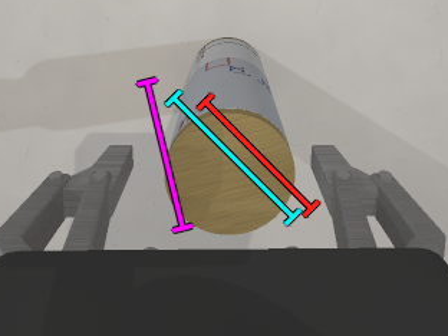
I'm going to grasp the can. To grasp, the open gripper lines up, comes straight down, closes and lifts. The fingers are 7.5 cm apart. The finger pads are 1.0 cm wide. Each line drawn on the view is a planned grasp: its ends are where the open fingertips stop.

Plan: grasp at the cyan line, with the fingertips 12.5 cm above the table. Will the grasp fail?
No
